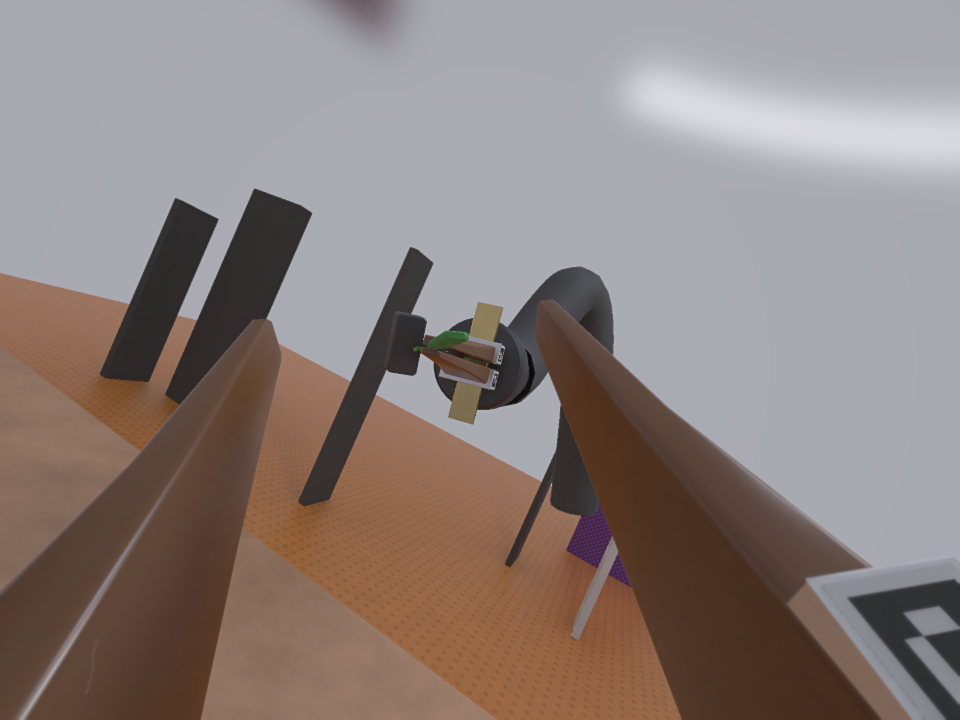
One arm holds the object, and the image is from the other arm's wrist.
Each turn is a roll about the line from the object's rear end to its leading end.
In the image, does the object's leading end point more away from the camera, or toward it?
toward

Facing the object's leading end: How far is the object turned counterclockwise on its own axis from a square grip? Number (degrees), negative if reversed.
10
